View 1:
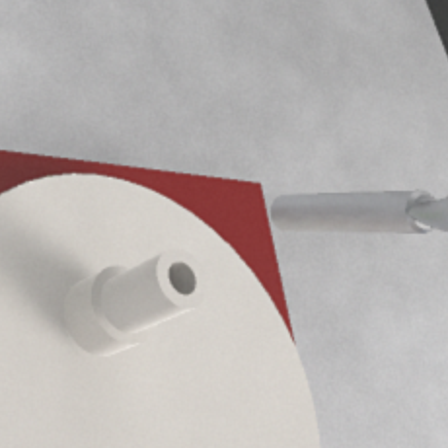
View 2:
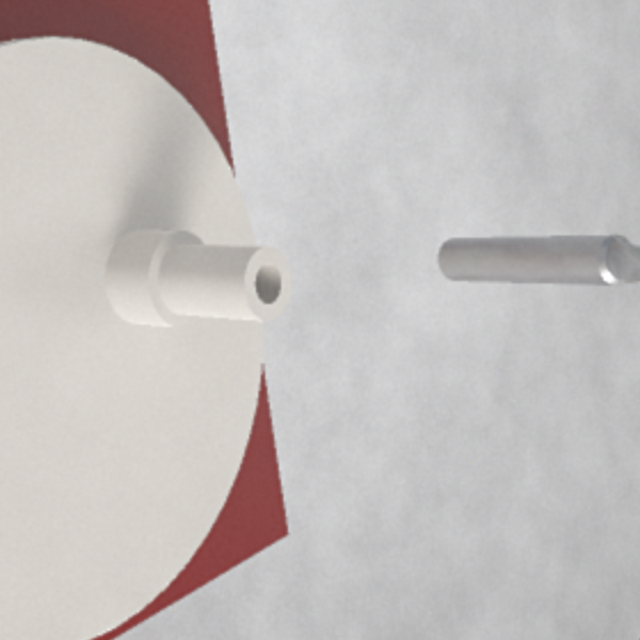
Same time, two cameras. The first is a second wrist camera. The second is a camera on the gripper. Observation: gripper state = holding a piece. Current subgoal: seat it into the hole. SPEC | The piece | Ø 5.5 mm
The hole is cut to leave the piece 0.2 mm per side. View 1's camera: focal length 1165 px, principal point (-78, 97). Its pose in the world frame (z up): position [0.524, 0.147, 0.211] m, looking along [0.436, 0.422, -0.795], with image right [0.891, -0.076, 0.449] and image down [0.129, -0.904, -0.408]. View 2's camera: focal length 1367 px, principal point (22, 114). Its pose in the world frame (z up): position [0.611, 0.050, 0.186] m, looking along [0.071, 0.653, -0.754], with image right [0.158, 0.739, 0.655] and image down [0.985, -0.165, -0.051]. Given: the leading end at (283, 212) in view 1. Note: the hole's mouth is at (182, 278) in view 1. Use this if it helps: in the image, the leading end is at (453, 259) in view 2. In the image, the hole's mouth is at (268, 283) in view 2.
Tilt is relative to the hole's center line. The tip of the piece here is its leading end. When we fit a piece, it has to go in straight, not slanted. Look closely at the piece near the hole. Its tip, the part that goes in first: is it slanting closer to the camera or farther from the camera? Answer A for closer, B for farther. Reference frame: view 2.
B
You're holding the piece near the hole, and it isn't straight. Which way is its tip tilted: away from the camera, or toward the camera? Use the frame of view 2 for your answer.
away
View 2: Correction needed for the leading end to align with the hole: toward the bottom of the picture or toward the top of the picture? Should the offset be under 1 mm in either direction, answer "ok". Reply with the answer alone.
down
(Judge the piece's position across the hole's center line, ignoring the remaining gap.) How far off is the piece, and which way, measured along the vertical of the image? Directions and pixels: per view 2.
4.3 mm toward the top
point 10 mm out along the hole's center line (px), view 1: (220, 260)
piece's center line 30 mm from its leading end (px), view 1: (436, 211)
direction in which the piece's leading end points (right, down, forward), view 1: [-0.35, 0.10, 0.93]
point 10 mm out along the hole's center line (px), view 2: (325, 286)
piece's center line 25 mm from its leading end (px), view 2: (598, 260)
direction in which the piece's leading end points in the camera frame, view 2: [-0.35, 0.10, 0.93]
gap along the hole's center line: 29.7 mm
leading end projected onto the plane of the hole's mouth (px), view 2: (269, 253)
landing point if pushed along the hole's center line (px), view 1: (161, 270)
